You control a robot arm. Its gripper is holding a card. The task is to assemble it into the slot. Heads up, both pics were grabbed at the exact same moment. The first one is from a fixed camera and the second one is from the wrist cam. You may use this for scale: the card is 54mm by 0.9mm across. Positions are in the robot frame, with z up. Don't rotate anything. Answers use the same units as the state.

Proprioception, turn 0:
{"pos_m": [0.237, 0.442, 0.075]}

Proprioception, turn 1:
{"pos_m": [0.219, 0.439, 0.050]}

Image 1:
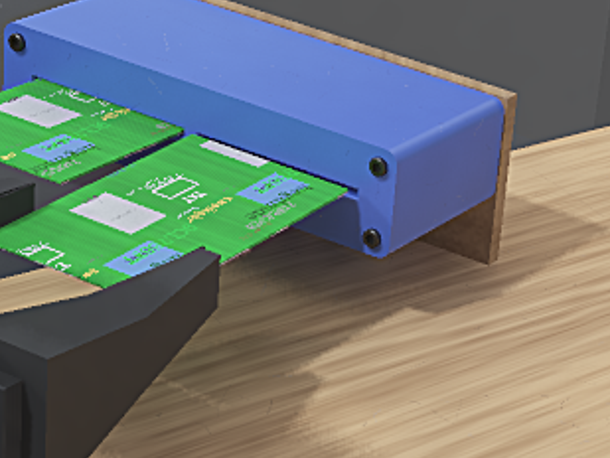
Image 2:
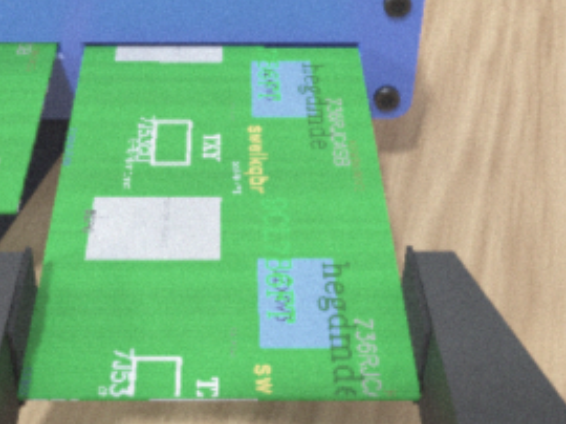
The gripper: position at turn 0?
[0.237, 0.442, 0.075]

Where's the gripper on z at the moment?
0.050 m
